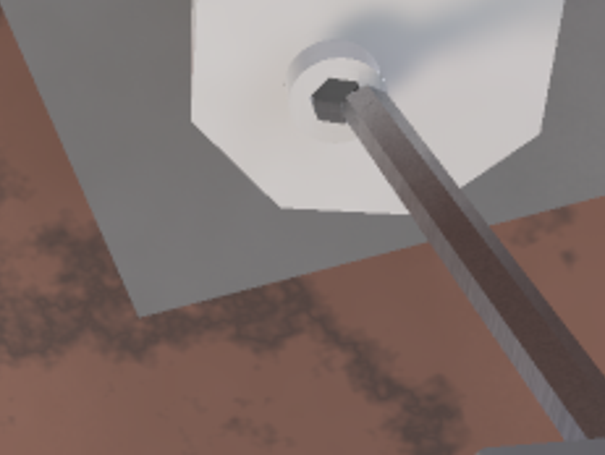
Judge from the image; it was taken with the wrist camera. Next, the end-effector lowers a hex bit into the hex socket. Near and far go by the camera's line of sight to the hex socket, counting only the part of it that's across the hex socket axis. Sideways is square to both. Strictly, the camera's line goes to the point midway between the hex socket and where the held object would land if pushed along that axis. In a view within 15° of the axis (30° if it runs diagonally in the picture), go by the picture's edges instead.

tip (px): (363, 103)
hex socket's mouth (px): (337, 101)
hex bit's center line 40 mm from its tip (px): (568, 385)
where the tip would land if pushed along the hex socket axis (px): (362, 100)

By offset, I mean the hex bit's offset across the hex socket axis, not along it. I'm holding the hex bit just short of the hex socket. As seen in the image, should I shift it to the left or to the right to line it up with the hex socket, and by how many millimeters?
To the left, 2 mm

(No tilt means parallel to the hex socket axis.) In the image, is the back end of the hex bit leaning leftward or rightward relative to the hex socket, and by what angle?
Rightward, 10°

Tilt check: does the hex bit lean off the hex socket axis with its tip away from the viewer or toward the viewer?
toward

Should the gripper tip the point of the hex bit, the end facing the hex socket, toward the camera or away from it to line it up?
Away from it

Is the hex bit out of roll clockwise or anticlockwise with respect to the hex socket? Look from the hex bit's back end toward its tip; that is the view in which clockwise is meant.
clockwise
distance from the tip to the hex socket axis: 2 mm
